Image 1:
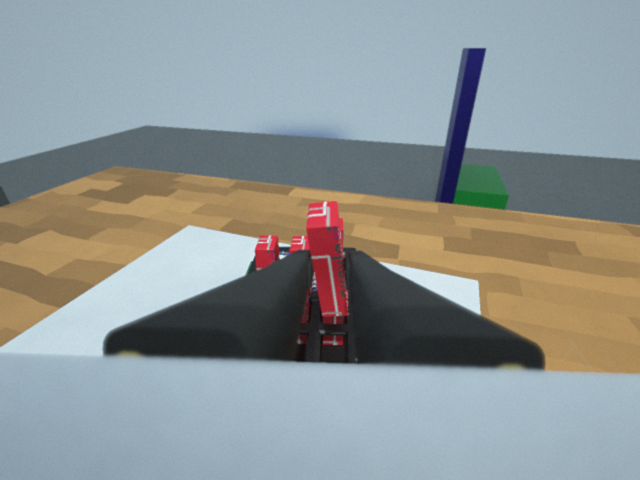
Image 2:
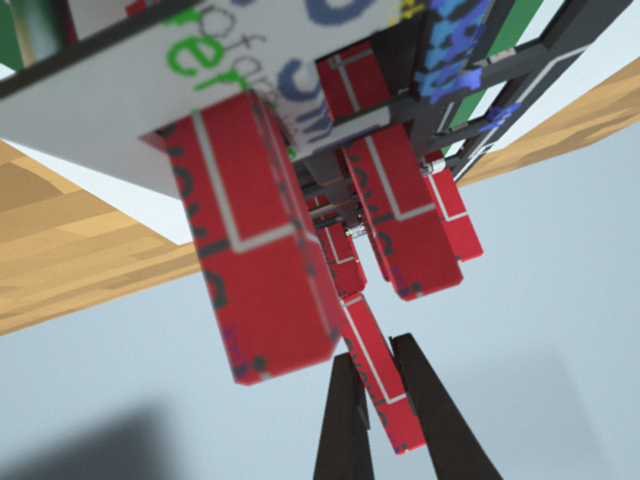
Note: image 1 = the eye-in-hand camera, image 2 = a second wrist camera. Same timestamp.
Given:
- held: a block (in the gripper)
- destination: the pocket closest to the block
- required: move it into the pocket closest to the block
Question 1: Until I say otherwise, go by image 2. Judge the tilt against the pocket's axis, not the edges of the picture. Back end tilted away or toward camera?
toward
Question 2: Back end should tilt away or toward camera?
away
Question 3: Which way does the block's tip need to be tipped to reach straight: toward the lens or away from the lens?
Toward the lens, by 8°.
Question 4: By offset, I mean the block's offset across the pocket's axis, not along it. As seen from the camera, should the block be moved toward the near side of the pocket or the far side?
far
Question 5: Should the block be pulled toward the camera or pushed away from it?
pushed
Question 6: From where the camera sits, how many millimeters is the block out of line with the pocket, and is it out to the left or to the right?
1 mm, to the left
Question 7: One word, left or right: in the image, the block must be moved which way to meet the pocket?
right
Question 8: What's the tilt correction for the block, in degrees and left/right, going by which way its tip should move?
6° right
